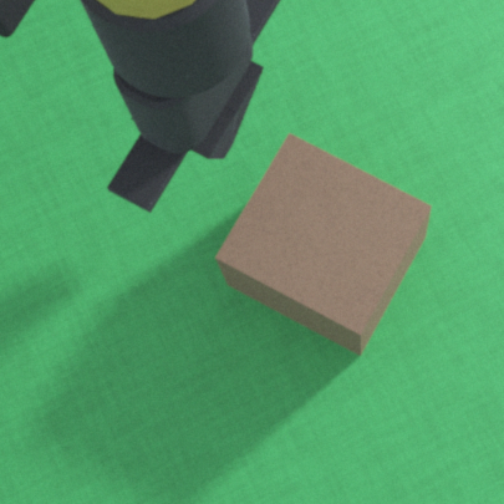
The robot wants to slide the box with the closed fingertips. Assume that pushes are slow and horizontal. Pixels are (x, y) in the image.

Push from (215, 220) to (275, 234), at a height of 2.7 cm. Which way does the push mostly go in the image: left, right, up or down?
right

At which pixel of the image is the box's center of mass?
(325, 247)

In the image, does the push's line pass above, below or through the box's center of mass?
Through it

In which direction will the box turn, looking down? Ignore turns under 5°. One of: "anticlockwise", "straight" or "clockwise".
straight
